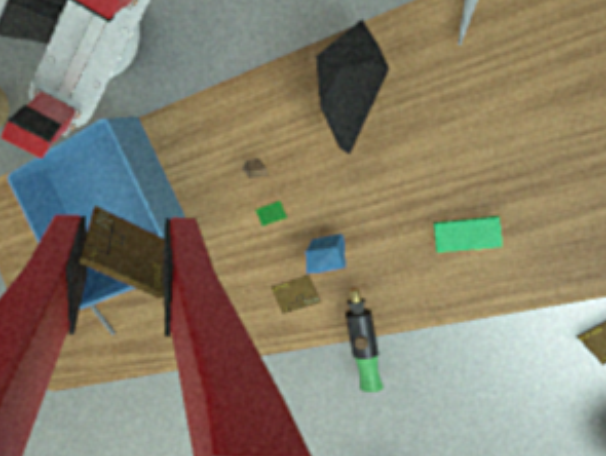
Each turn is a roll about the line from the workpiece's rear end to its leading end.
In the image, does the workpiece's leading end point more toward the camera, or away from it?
away
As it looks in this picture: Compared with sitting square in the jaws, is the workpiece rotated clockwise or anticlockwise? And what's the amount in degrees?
clockwise, 27°
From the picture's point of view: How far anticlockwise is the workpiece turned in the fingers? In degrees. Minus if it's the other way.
-27
